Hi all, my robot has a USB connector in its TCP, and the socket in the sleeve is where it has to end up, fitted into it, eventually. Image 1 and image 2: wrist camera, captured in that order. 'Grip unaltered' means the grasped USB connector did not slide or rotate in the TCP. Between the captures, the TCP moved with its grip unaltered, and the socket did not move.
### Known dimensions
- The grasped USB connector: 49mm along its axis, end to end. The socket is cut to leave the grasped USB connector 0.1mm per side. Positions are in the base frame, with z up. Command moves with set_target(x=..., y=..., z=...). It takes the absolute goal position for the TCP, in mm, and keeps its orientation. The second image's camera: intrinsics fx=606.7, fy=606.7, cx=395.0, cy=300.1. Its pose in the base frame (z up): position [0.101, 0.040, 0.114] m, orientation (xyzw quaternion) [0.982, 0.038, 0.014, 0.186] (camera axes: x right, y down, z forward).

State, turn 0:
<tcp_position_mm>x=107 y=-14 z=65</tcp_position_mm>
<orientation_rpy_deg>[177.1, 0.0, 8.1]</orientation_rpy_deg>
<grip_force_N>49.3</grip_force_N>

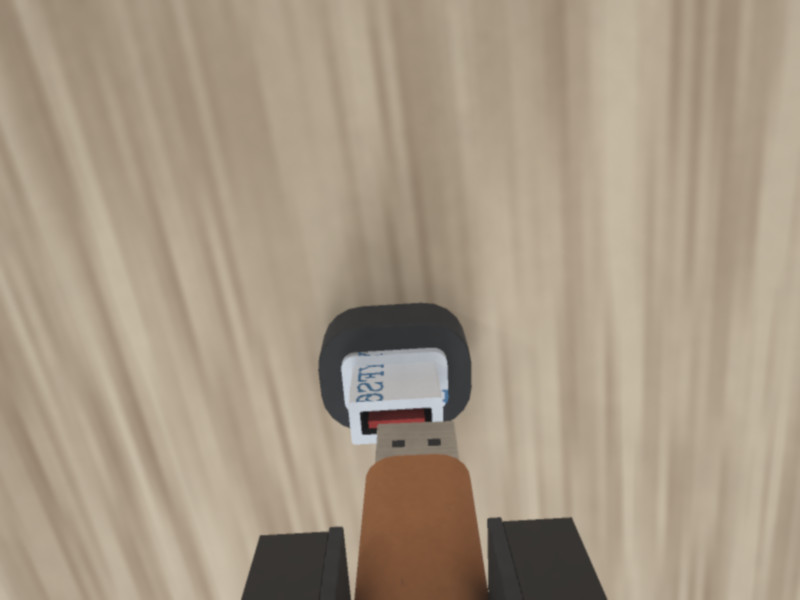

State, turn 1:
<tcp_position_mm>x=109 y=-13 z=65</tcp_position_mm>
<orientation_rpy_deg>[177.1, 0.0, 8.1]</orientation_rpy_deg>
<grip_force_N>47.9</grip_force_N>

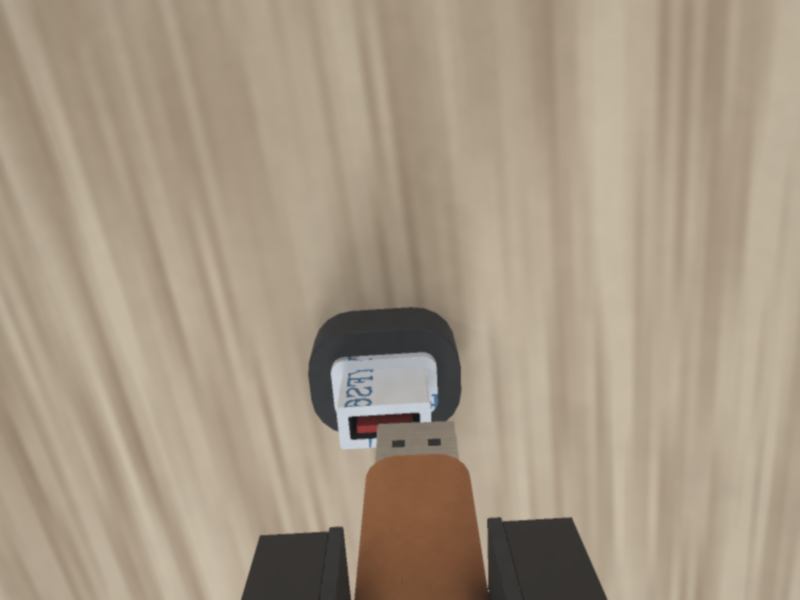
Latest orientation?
[177.1, 0.0, 8.1]
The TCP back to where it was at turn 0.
set_target(x=107, y=-14, z=65)
